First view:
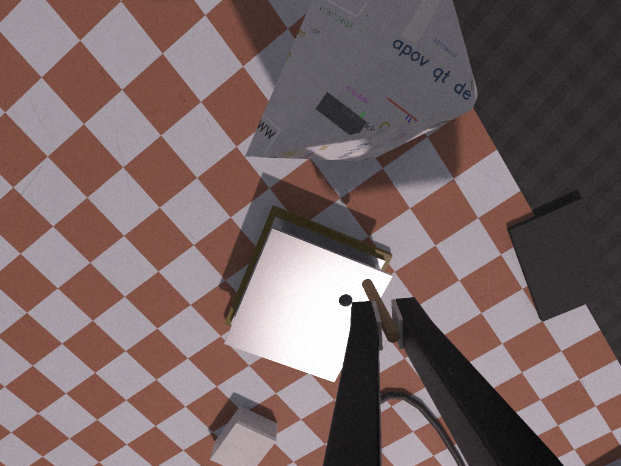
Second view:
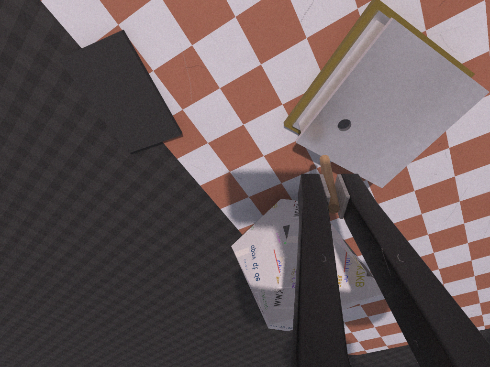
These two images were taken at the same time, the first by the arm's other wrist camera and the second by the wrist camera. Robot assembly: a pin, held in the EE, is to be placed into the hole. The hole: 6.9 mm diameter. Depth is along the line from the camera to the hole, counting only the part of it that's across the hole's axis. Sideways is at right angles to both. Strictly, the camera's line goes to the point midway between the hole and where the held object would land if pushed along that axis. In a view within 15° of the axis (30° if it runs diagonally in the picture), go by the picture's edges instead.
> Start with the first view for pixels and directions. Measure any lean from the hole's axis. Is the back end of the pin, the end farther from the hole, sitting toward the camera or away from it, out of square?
Away from it
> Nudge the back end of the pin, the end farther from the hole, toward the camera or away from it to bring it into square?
Toward the camera
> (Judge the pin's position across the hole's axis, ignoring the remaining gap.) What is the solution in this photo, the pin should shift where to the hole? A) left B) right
A
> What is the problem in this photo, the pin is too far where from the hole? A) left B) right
B
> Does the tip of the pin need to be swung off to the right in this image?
Yes.
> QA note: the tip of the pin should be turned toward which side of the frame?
Right
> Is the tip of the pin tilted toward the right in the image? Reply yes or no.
no
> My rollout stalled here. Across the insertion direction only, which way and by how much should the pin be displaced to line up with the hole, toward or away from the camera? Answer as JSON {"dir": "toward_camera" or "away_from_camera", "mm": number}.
{"dir": "away_from_camera", "mm": 12.2}
